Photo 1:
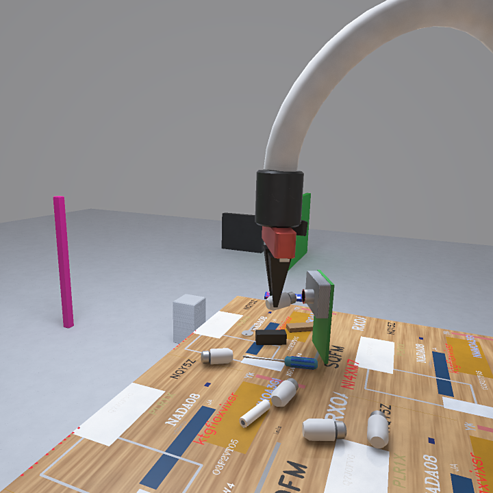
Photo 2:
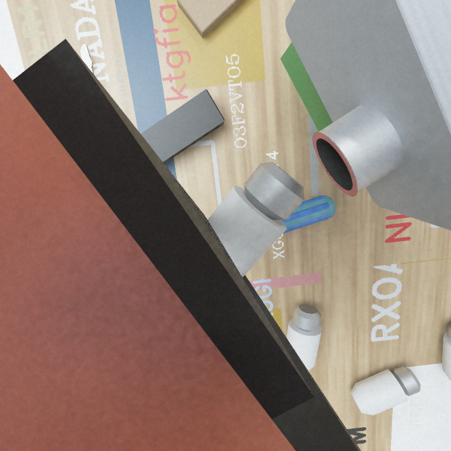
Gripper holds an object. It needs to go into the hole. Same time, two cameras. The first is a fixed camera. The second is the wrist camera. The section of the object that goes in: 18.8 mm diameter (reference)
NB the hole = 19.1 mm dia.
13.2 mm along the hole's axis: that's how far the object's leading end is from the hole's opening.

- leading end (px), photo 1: (294,297)
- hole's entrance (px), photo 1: (303,296)
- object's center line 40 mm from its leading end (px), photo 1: (272,303)
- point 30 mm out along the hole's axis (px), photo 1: (284,296)
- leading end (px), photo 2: (288,174)
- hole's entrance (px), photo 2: (333,164)
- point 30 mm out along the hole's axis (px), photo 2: (252,215)
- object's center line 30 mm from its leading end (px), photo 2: (231,241)
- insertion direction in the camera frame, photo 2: [0.84, -0.53, -0.12]
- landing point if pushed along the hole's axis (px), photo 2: (323,151)
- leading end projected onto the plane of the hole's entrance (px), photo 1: (302,297)

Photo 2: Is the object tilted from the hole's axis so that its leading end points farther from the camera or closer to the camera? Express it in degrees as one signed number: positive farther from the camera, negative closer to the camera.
-12

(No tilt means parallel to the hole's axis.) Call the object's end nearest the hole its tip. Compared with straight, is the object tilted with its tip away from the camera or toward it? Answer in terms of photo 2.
It's tilted with its tip toward the camera.

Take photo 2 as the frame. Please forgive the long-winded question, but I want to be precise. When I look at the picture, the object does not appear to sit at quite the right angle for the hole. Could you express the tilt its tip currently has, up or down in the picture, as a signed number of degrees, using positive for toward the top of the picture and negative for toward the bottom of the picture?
+18°

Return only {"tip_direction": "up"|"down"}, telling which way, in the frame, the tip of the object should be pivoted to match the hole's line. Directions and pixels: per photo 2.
{"tip_direction": "down"}

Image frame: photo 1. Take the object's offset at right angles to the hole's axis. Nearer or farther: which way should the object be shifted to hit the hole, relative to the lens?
Nearer

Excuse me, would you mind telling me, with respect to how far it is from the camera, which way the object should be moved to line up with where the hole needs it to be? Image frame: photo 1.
Nearer the camera
